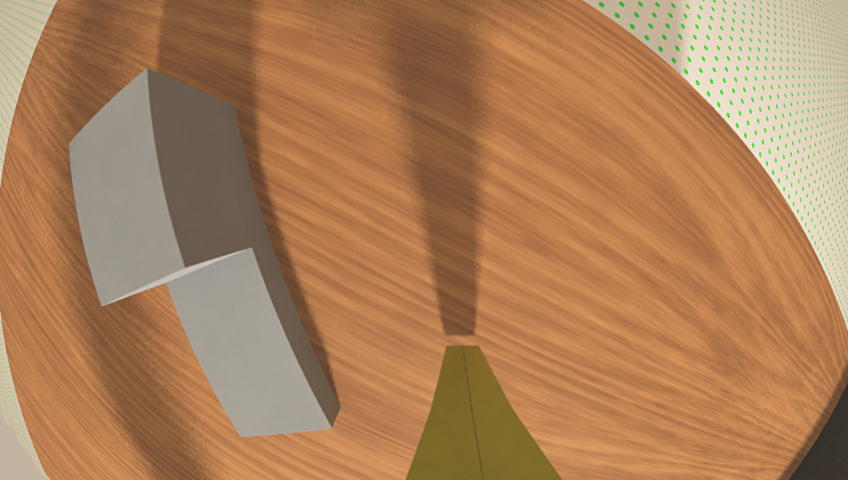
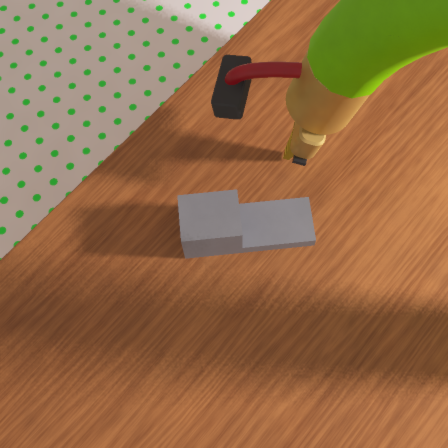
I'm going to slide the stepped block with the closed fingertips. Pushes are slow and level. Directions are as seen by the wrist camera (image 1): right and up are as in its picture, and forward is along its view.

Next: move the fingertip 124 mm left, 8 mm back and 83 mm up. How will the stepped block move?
It slides, and turns counterclockwise by about 30° (seen from above).
